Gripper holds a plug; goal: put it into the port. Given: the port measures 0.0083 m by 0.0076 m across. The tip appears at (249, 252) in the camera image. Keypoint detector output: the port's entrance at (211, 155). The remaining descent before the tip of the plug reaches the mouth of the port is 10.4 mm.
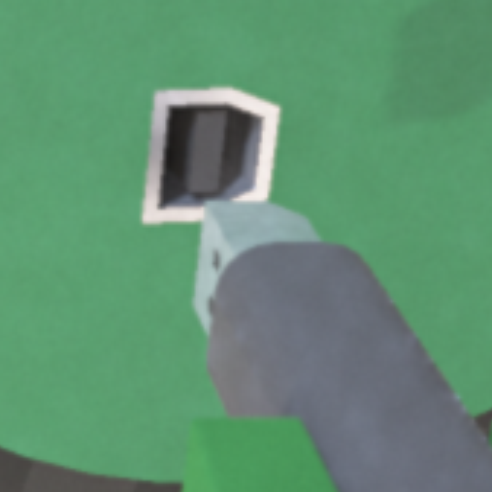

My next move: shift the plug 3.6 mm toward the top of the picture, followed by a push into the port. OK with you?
No. Swing the plug's tail end 6° to the right, pivoting on its tip. Then make that move, and slide it straight in.
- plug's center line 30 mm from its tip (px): (356, 446)
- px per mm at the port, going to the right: 12.9
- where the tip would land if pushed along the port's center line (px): (206, 200)
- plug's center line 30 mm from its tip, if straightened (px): (411, 446)
